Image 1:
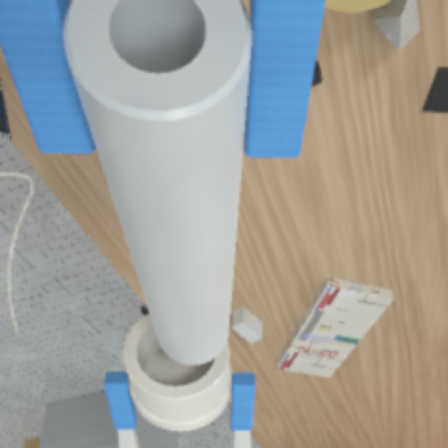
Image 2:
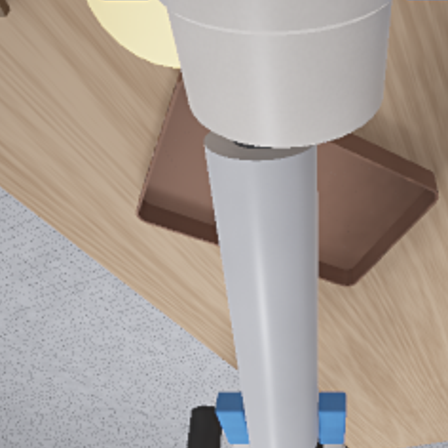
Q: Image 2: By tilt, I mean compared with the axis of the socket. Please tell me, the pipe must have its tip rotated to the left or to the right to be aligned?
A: To the left.
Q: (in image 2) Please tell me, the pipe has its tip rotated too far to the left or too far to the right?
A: Too far to the right.
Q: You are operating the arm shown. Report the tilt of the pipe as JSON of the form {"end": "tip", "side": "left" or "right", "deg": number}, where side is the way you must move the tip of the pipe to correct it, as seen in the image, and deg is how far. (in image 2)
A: {"end": "tip", "side": "left", "deg": 2}
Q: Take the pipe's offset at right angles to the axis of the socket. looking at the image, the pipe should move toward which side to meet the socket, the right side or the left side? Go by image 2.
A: the right side
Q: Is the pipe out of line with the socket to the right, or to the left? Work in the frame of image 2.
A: left
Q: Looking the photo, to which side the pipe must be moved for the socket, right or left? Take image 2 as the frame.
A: Right
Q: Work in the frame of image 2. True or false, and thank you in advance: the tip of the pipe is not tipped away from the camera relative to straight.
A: False
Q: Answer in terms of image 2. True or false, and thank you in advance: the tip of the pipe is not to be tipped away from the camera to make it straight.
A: True
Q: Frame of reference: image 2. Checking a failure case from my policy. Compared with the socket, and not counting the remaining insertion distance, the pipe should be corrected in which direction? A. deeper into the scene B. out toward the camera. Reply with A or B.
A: B
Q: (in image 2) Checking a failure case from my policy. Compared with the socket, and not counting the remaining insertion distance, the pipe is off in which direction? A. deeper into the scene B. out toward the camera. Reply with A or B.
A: A
